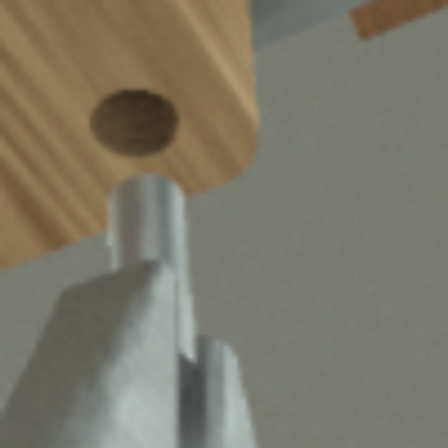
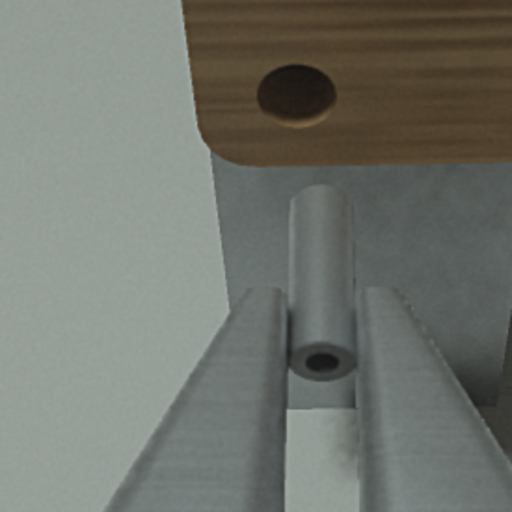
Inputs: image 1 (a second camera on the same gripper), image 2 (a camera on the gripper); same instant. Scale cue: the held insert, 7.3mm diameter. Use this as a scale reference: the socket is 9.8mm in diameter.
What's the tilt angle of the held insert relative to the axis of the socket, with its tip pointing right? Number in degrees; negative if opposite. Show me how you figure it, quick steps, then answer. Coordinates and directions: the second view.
Tip at (321, 206)
20 mm back along its center line: (322, 346)
If it were straight, that would be at (321, 340)
The difference has a component of 0.7 px right
At about 9.51 px/mm, that's 0.7 / 9.51 = 0.1 mm
Its rear end leans asin(0.1 / 20) = 0° that way
Final answer: 0
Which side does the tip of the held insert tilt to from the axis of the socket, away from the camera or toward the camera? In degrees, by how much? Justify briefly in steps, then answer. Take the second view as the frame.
If it were straight, the held insert would be seen about 44° from end-on
It's seen about 47° from end-on
Its rear end leans 47 - 44 = 3° away from the camera, so its tip points toward the camera
Final answer: Toward, 3°
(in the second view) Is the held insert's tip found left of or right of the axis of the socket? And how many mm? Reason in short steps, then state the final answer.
Tip at (321, 206), socket at (296, 96)
Gap along the axis ≈ 16.2 mm
Pushed straight in, it lands at (321, 115)
Its miss has a component of 25.0 px right
Scale that way ≈ 8.12 px/mm
Offset = 25.0 / 8.12 = 3.1 mm
Final answer: Right, 3.1 mm
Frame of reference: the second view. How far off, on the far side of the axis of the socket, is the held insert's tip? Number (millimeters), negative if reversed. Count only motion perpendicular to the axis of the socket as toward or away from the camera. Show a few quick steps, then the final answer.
The second view: tip at (321, 206), socket at (296, 96)
The first view: tip at (146, 202), socket at (134, 124)
Let g be the gap along the axis, d the offset away from the second view's camera, and s the offset to the right in the second view
s ≈ 3.1 mm
In the second view it looks 12.4 mm out along the axis: 0.63 g + 0.78 d - 0.01 s = 12.4
In the first view it looks 7.6 mm out along the axis: 0.66 g - 0.35 d - 0.67 s = 7.6
Solving: g = 16.2 mm, d = 2.9 mm
Final answer: 2.9
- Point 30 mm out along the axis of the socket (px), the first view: (133, 335)
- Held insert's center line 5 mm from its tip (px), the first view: (148, 237)
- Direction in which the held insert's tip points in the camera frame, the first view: [-0.04, -0.75, 0.66]
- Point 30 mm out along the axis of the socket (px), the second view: (293, 277)
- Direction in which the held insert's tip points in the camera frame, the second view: [0.00, -0.80, 0.61]
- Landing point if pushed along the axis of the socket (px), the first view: (146, 95)
